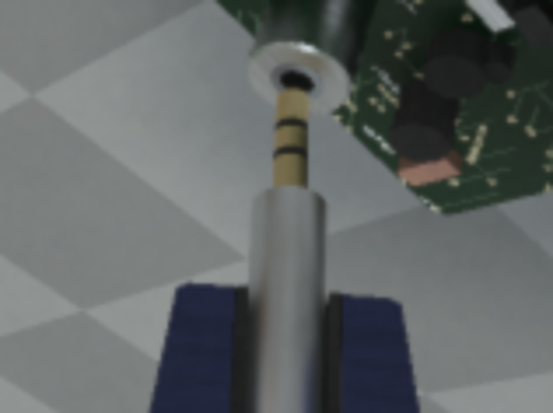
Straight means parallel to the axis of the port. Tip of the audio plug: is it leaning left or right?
Left.
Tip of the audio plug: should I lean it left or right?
Right.
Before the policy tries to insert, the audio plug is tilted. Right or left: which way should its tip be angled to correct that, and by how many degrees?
Right, 13 degrees
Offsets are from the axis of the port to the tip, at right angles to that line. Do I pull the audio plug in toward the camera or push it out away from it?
Pull it in toward the camera, 1.3 mm.
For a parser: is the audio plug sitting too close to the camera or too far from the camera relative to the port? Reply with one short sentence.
It is too far from the camera.
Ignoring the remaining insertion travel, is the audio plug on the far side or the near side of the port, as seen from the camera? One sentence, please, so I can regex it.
It is on the far side.
